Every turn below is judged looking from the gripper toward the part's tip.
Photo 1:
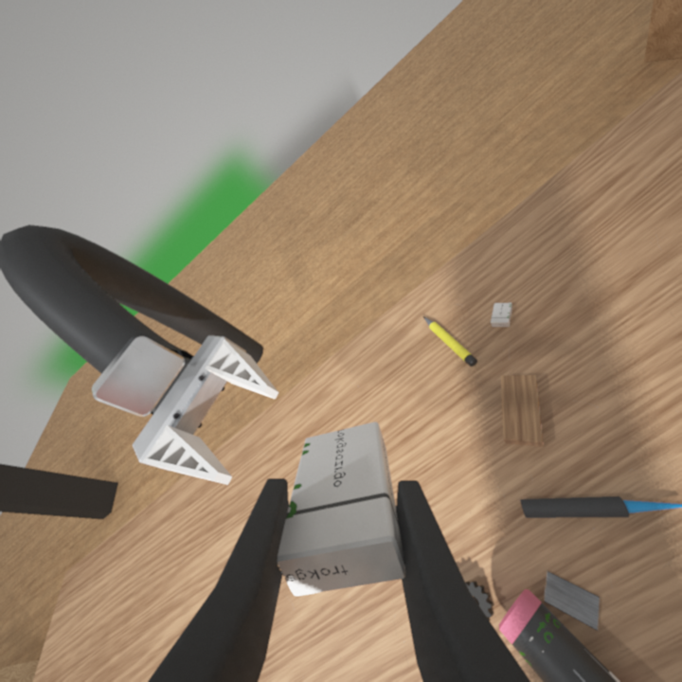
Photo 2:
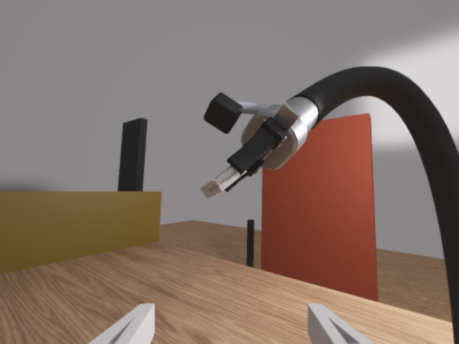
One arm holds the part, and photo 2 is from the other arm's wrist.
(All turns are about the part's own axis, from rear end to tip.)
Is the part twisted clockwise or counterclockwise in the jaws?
counterclockwise
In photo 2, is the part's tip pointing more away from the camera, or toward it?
toward
